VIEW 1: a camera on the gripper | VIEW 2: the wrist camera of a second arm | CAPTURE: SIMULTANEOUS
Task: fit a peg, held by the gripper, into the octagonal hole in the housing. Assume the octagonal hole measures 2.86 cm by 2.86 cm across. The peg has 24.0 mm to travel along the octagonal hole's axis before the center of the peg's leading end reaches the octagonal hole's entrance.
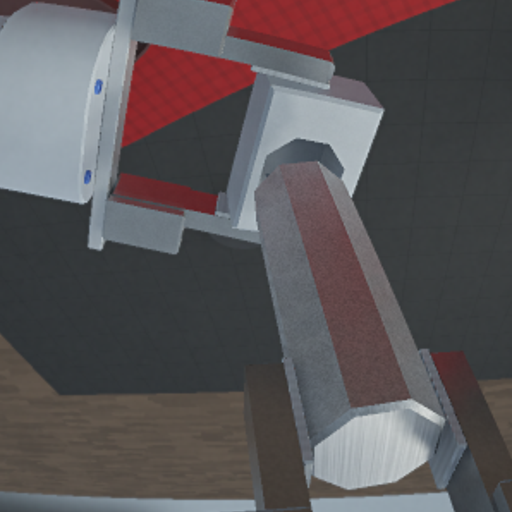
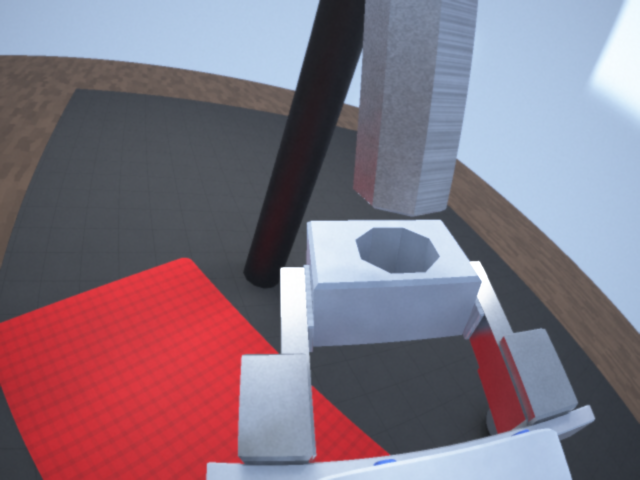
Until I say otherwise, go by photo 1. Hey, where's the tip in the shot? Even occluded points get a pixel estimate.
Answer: (299, 200)
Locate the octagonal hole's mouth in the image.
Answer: (301, 177)
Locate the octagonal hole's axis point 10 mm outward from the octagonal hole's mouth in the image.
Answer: (306, 191)
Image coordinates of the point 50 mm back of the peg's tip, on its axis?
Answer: (332, 304)
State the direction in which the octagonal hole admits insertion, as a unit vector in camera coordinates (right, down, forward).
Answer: [-0.12, -0.66, 0.74]
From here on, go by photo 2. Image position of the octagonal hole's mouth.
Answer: (397, 248)
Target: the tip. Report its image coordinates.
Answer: (402, 194)
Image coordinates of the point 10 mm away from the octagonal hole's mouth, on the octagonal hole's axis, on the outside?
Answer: (401, 223)
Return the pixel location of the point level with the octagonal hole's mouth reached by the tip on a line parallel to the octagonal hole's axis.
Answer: (391, 259)
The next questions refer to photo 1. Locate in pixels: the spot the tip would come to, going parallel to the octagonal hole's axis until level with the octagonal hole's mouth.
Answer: (286, 164)
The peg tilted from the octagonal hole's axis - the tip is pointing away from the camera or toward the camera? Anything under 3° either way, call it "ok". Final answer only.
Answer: ok
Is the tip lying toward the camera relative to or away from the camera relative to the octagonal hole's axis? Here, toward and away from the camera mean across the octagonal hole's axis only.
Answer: toward
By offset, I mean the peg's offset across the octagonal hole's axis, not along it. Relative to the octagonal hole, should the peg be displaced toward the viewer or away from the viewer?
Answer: Away from the viewer
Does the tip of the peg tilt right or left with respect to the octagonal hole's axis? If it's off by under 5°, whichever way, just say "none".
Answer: none
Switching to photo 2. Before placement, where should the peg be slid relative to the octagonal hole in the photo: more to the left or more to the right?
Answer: It should be slid more to the right.
